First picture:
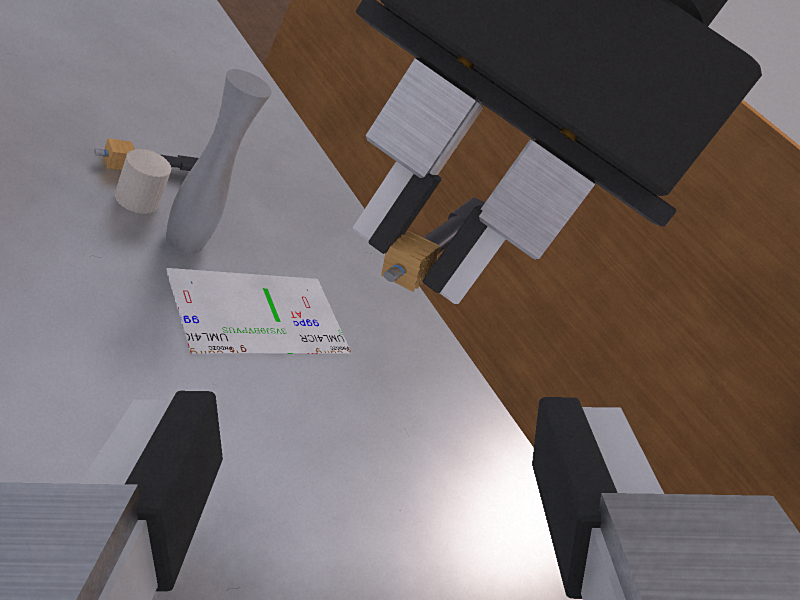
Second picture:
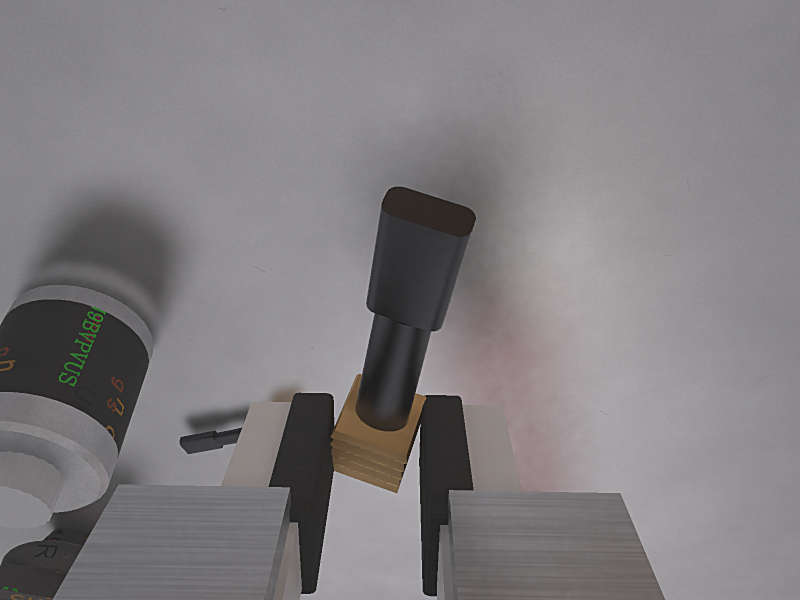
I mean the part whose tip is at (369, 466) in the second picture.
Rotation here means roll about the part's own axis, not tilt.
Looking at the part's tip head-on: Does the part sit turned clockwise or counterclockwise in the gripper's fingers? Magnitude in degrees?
Counterclockwise, 16.6°

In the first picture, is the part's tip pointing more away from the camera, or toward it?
Toward

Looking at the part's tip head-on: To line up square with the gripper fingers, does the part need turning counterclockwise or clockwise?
Clockwise

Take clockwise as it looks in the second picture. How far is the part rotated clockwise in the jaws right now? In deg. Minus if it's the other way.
+16.6

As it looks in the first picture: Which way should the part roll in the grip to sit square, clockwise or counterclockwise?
Clockwise
